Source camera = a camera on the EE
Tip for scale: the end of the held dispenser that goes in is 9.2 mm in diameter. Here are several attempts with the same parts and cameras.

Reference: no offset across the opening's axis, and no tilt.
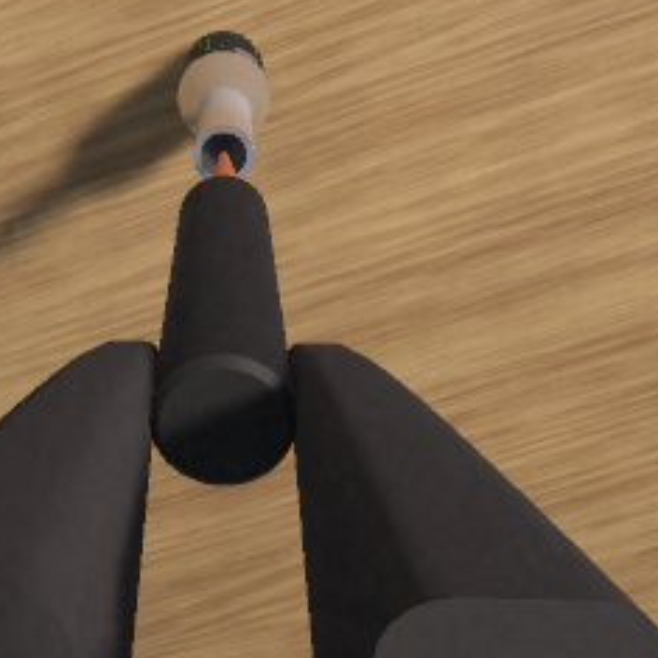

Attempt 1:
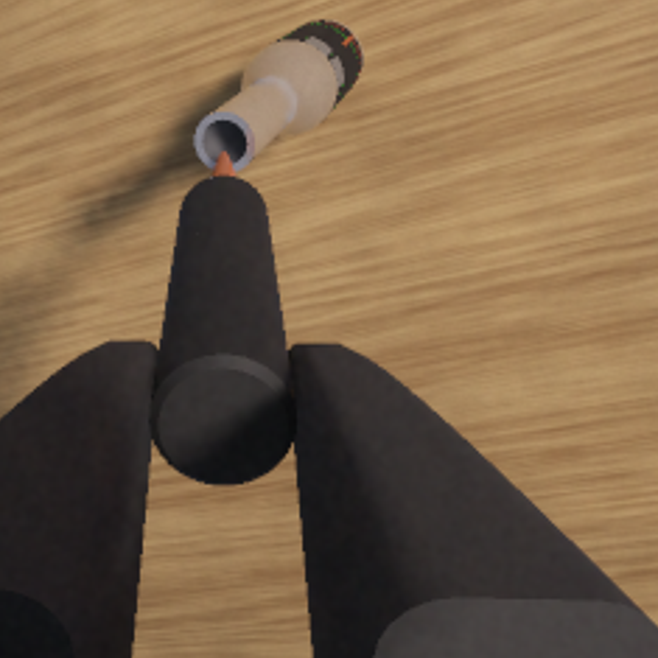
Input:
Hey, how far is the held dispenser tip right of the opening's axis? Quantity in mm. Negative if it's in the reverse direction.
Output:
0

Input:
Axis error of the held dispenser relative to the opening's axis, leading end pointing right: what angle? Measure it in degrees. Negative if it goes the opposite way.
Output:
-16

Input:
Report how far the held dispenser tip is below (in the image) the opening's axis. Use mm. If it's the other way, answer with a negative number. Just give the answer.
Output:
+3
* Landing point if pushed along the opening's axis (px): (224, 155)
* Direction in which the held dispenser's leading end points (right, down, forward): [0.04, -0.29, 0.96]

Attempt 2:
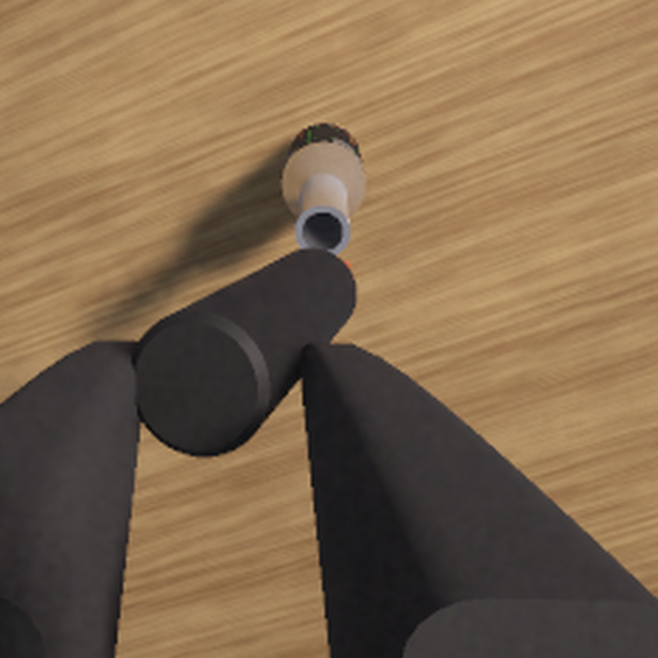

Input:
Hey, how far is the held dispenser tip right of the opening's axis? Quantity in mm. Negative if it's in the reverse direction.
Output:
+5

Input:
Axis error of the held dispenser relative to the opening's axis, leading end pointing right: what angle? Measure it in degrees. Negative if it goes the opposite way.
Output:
+10
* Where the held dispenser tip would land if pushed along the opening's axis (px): (345, 232)
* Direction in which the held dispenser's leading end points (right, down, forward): [0.31, -0.04, 0.95]

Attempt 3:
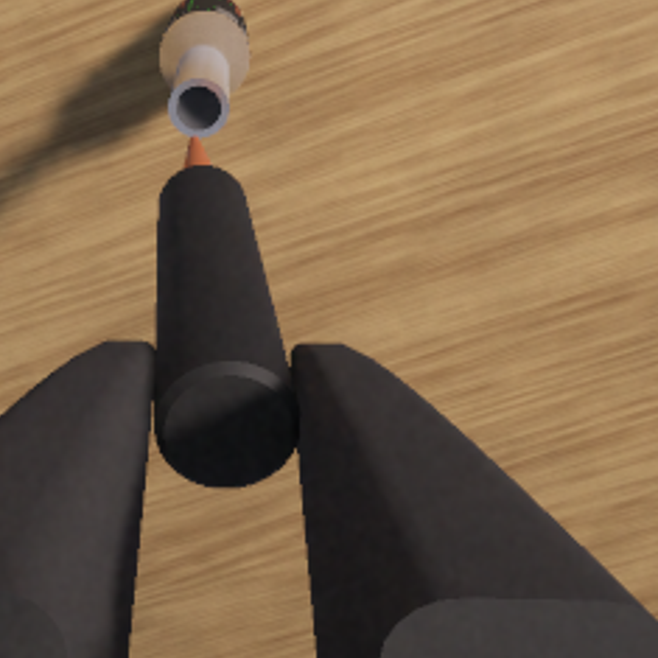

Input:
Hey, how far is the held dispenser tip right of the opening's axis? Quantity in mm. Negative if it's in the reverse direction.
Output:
-1

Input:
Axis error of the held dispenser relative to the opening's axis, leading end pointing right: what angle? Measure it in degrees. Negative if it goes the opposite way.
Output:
-4

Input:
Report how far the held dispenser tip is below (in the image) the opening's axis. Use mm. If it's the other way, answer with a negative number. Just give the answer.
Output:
+5
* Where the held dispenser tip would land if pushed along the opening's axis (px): (195, 129)
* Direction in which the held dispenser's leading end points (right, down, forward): [-0.02, -0.32, 0.95]
